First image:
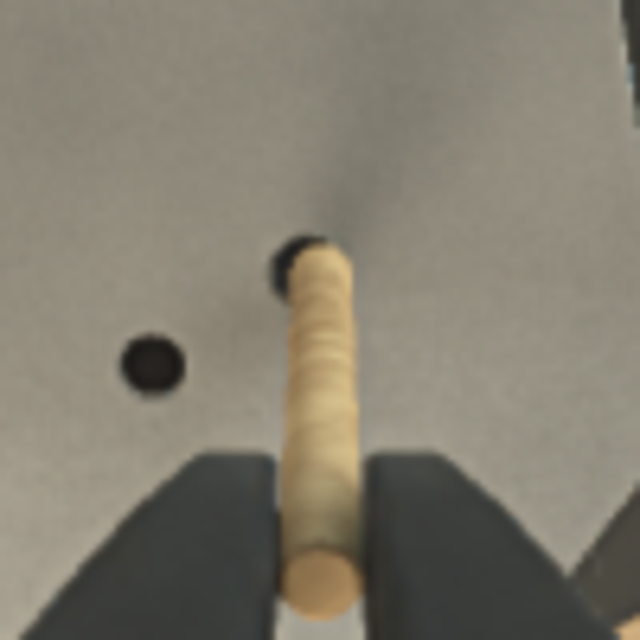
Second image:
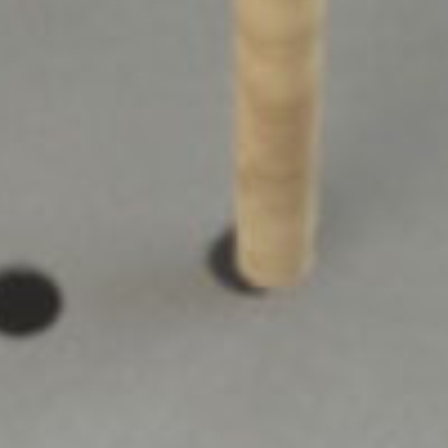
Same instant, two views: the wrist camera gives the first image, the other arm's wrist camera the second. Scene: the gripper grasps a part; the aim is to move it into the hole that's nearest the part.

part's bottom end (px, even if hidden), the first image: (322, 272)
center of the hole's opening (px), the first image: (304, 271)
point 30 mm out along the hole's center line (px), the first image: (301, 358)
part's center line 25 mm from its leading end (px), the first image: (321, 359)
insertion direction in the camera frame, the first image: [0.00, -0.31, 0.95]
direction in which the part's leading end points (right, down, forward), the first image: [0.00, -0.37, 0.93]
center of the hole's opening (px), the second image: (253, 253)
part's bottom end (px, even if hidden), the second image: (274, 258)
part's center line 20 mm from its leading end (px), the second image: (277, 115)
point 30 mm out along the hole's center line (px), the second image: (264, 6)
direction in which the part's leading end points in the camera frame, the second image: [0.01, 0.50, 0.87]
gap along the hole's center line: 0.3 mm
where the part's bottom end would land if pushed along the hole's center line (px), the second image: (274, 260)
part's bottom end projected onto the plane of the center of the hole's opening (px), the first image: (322, 271)

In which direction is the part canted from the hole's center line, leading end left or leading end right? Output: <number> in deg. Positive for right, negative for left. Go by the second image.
1

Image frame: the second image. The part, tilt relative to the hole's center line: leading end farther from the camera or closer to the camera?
farther
